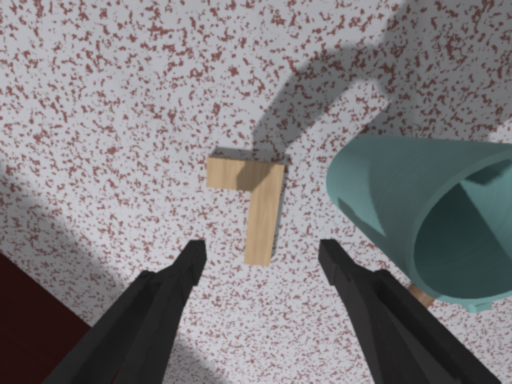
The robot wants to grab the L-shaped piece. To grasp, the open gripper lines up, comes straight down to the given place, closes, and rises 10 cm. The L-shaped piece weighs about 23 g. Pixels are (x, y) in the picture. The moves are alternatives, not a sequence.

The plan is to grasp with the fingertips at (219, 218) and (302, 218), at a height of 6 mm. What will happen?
It's held firmly, and lifts cleanly.

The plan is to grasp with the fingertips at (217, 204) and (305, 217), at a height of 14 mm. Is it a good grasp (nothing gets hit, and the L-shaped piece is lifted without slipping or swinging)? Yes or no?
No

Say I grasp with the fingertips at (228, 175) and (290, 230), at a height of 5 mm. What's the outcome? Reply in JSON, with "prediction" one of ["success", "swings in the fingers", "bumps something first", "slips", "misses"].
{"prediction": "bumps something first"}

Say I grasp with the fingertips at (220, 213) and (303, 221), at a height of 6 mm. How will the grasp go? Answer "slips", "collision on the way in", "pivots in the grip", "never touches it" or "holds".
holds

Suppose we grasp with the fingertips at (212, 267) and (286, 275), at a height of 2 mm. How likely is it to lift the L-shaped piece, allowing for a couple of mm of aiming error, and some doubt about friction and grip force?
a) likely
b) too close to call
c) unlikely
c

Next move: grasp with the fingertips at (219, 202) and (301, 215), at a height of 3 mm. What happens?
It's held firmly, and lifts cleanly.

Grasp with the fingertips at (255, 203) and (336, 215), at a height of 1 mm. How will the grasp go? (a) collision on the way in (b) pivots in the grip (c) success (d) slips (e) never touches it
a
